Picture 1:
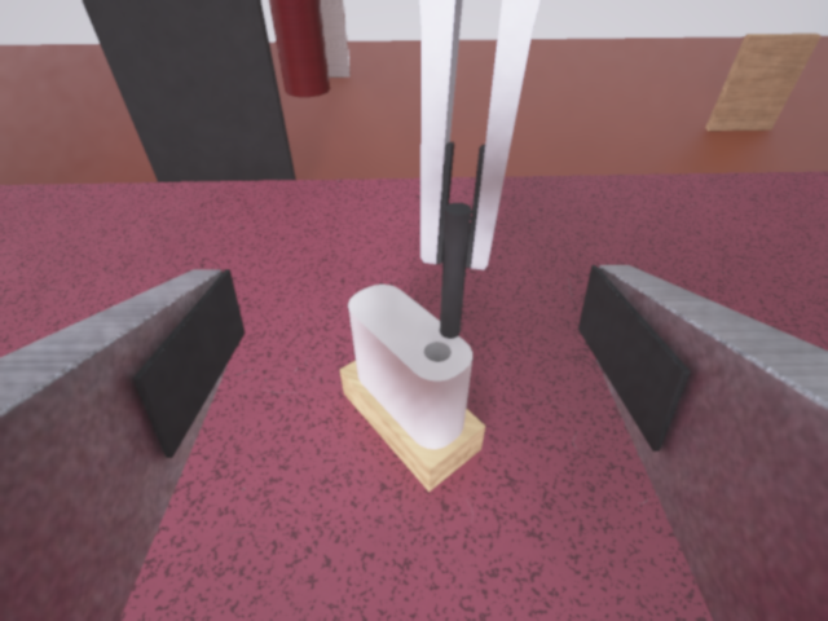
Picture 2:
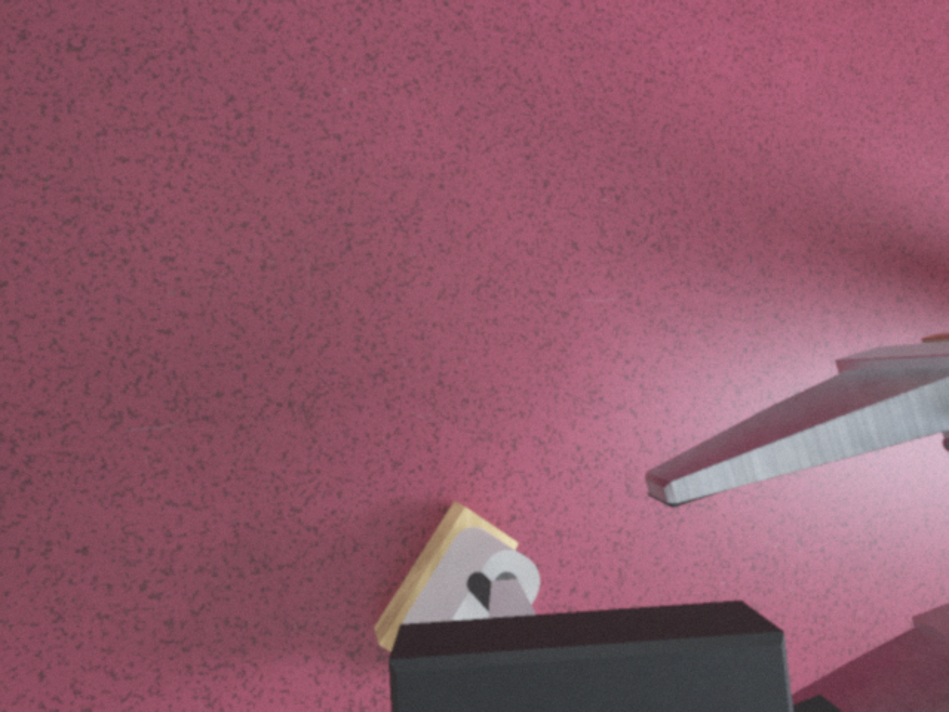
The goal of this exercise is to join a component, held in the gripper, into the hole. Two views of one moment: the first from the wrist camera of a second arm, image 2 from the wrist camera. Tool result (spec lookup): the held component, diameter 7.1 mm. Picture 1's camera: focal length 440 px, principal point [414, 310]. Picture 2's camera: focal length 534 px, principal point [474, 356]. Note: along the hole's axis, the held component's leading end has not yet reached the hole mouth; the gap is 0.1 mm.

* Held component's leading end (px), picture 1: [449, 331]
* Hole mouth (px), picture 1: [437, 351]
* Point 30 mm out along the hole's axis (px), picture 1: [440, 278]
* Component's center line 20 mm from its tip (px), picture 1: [453, 285]
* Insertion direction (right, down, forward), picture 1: [0.00, 0.74, 0.67]
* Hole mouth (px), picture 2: [505, 585]
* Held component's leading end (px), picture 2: [477, 582]
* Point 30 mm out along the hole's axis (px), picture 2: [544, 618]
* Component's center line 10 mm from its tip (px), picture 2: [486, 592]
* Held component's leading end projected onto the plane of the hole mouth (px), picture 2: [476, 582]
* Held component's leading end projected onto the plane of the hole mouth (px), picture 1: [449, 331]
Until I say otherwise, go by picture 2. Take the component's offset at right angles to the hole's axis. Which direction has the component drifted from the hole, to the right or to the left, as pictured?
It has drifted to the left.
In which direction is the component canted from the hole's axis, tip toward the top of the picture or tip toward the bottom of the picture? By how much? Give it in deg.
0.0°
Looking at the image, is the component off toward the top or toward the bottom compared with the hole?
It's off toward the top of the image.
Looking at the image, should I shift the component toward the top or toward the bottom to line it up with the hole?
Shift it toward the bottom of the image.
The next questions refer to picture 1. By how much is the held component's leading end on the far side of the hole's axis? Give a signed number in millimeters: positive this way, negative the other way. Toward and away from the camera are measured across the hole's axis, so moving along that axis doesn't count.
9.5
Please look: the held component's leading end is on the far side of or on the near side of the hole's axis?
Far side
